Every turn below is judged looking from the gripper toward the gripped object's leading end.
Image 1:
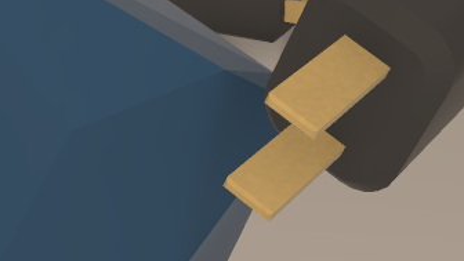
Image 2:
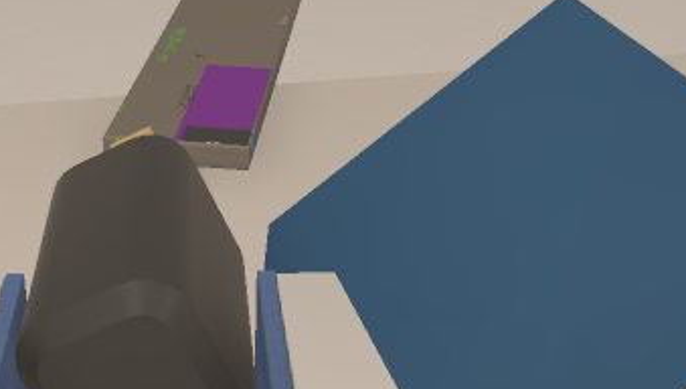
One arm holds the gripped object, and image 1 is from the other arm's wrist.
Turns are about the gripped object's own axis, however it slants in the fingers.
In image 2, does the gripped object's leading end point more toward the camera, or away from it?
away

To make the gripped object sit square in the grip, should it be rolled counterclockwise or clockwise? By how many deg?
clockwise, 26 degrees
